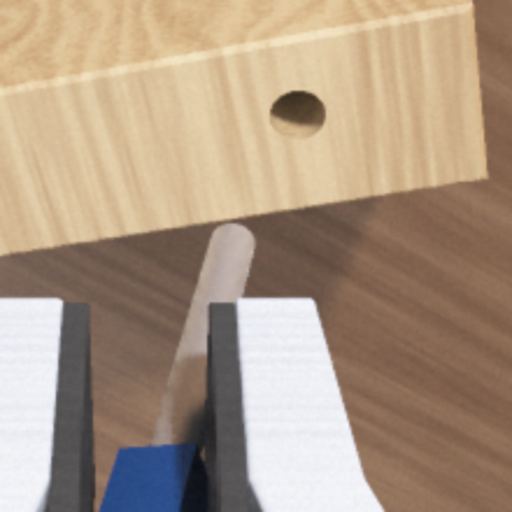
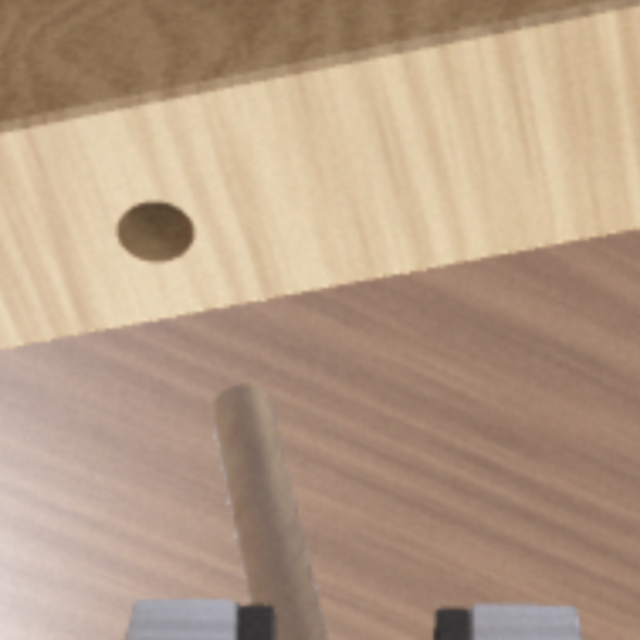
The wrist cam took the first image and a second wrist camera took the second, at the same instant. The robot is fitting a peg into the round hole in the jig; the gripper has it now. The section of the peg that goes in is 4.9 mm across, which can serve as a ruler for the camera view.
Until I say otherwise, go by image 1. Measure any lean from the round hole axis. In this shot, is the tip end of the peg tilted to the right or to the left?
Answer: It's tilted to the right.
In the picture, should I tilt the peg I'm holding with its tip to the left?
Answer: Yes
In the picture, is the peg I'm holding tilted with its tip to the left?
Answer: No
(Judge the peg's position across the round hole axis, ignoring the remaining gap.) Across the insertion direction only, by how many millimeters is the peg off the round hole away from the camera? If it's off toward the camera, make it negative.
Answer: +1.1 mm
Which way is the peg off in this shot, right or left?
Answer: It's off to the left.
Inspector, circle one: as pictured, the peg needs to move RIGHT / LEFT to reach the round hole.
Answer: Right
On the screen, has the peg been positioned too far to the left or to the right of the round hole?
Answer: It has been positioned too far to the left.
